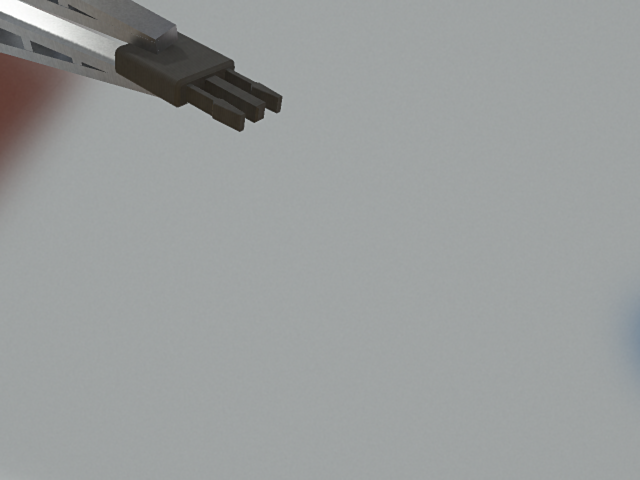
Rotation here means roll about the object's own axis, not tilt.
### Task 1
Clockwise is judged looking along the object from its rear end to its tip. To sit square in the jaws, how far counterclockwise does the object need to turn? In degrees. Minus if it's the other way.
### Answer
-10
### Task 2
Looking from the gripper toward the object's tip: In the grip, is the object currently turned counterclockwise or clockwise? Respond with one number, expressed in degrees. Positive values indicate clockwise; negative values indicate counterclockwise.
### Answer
-10
